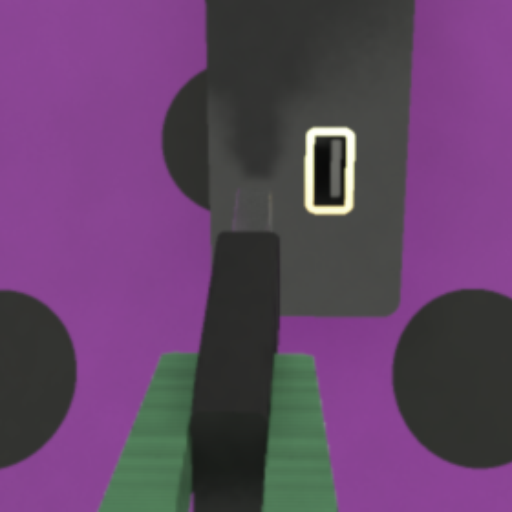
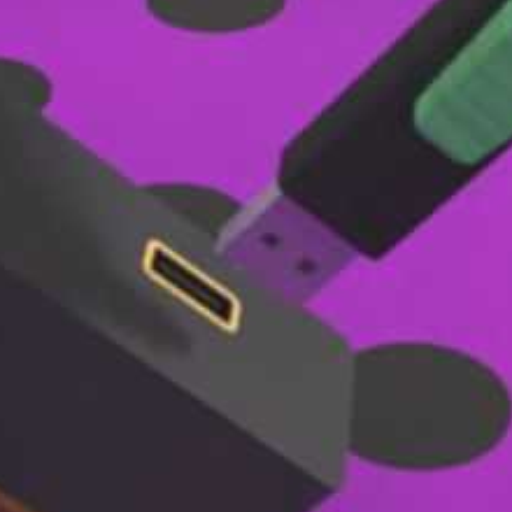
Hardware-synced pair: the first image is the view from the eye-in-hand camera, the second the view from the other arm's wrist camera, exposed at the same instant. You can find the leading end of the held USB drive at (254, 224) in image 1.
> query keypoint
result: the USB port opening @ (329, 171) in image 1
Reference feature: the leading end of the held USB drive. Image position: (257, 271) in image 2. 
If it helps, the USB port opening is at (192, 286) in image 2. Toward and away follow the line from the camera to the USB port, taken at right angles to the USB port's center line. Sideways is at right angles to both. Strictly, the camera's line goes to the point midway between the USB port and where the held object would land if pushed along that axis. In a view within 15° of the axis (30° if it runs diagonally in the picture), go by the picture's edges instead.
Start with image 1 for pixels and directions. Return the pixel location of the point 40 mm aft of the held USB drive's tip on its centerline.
(230, 448)
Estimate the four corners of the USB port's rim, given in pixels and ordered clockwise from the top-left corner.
(313, 133), (347, 134), (345, 207), (312, 207)
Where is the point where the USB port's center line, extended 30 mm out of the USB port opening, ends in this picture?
(330, 300)
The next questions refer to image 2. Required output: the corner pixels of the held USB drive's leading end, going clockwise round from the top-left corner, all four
(219, 229), (299, 288), (296, 312), (214, 253)
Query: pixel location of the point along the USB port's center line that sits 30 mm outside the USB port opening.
(356, 133)
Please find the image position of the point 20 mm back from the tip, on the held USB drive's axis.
(377, 162)
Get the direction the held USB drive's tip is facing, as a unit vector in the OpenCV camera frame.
[-0.66, 0.55, 0.51]
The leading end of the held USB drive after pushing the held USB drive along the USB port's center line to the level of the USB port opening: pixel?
(182, 339)
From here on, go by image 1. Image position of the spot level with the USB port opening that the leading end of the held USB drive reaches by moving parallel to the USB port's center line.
(260, 171)
